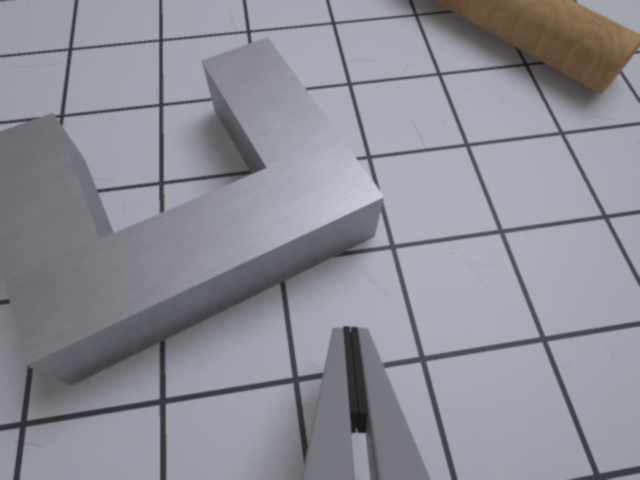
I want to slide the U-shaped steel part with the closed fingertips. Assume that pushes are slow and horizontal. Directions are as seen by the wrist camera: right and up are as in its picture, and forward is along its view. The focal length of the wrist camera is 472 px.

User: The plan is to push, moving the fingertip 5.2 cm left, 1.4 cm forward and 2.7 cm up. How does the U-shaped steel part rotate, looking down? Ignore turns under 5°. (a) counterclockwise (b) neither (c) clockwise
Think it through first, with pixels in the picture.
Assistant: The push goes from [349, 335] to [190, 245].
In the picture, it goes mostly left.
The center of mass is at [188, 206]. Projected to the push's height, it's at [184, 197].
The push's line passes below the center of mass.
Pushing left, below the center of mass, turns it clockwise.
Answer: c

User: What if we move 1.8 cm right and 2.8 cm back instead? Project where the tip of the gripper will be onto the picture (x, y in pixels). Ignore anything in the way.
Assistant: [428, 358]
